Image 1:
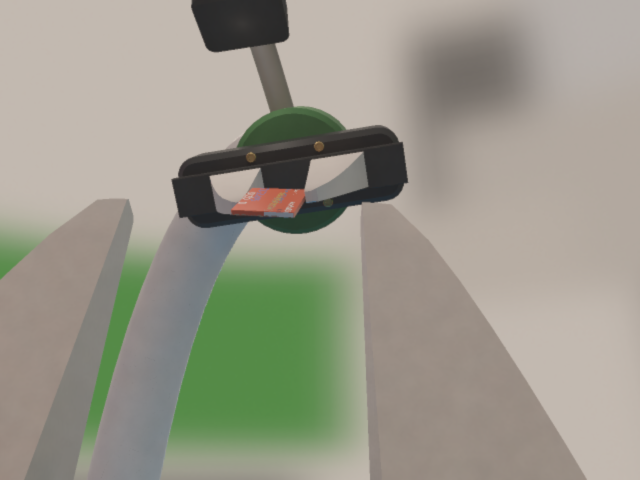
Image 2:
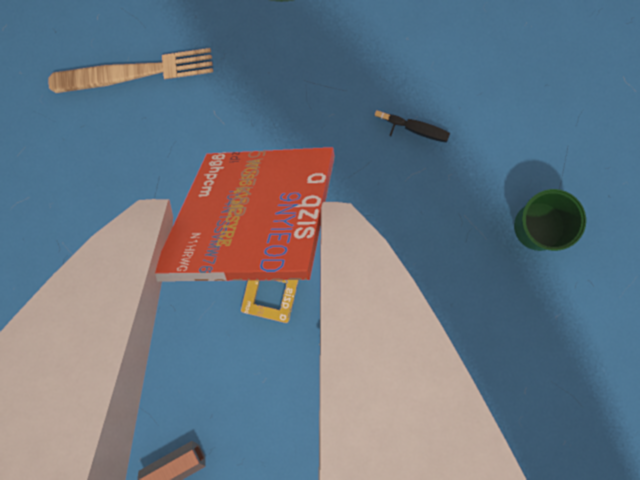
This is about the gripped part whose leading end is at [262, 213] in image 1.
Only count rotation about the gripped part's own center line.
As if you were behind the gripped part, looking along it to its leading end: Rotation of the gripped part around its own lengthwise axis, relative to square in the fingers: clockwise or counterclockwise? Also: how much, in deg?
9° counterclockwise
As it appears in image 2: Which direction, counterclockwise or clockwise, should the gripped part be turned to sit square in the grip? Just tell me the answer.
clockwise
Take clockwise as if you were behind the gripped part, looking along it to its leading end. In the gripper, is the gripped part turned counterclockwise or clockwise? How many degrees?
9° counterclockwise
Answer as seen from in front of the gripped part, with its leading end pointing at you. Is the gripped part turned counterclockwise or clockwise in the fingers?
clockwise
